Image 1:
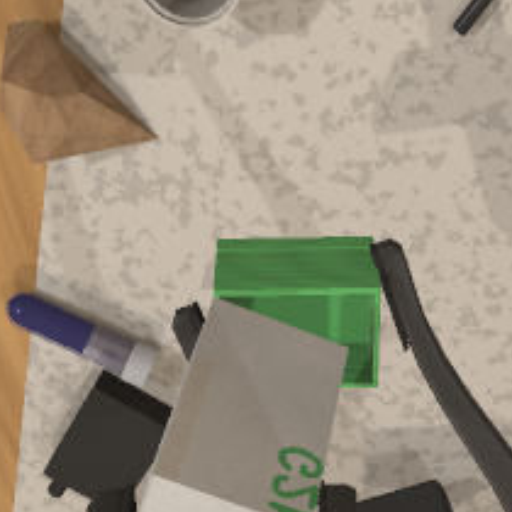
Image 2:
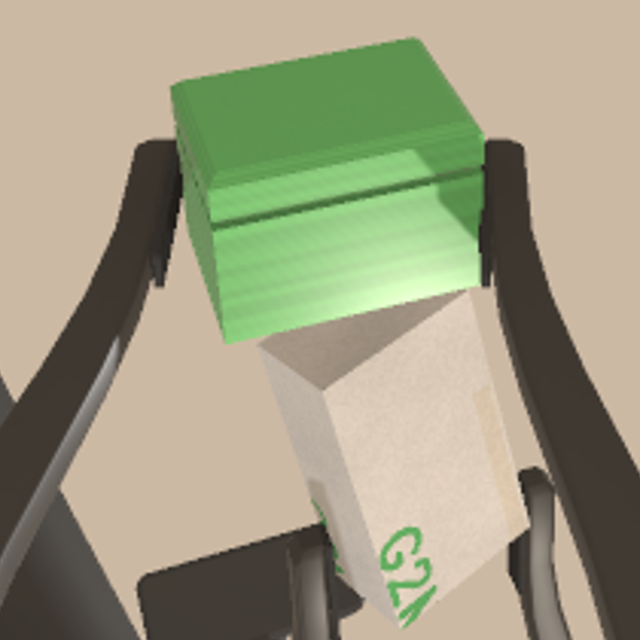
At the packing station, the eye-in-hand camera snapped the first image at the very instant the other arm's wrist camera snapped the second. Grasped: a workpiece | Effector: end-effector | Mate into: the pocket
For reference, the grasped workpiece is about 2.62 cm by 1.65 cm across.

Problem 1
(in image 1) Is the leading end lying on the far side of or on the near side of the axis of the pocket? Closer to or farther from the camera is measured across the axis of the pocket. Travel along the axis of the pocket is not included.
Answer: Near side
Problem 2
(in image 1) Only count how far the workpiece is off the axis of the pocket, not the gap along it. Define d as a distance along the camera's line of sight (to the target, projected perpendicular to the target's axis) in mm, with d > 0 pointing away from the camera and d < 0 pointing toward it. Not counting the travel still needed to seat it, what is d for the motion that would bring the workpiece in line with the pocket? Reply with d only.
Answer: 8
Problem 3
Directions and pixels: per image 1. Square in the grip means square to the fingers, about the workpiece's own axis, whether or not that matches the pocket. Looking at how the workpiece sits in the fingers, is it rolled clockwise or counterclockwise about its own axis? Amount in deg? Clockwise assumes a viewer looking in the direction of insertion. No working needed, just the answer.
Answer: Clockwise, 20.0 deg
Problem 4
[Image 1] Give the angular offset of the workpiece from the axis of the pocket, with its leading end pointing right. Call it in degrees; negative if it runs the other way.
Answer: 9.9
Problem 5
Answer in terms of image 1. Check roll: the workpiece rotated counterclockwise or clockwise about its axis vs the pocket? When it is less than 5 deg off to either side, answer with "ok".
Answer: Clockwise
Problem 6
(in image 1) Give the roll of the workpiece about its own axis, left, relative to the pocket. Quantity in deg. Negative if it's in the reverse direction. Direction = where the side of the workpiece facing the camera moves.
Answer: -20.6
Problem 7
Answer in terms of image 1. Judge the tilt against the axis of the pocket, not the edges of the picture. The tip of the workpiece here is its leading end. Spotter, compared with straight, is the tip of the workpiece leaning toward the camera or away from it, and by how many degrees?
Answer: Toward the camera, 7.3°
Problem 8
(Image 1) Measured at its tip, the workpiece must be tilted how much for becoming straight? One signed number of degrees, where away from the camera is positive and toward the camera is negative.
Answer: +7.3°
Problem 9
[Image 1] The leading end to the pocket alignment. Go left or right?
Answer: Right
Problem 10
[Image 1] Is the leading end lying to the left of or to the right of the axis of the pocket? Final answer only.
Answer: Left
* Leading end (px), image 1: (267, 354)
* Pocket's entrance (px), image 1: (297, 341)
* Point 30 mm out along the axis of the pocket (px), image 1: (300, 425)
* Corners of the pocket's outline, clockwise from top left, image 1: (219, 296), (375, 293), (372, 383), (224, 386)
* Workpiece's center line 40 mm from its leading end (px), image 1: (225, 506)
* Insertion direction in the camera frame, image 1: [-0.03, -0.58, 0.81]
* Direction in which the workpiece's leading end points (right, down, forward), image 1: [0.15, -0.67, 0.72]
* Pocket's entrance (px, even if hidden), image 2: (331, 259)
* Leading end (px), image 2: (362, 317)
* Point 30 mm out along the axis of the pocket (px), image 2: (342, 427)
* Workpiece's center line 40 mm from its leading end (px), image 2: (424, 521)
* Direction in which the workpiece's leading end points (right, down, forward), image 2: [-0.22, -0.86, -0.46]
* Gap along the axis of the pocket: 18 mm
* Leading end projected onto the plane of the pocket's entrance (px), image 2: (357, 215)
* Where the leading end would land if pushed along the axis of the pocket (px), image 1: (268, 307)
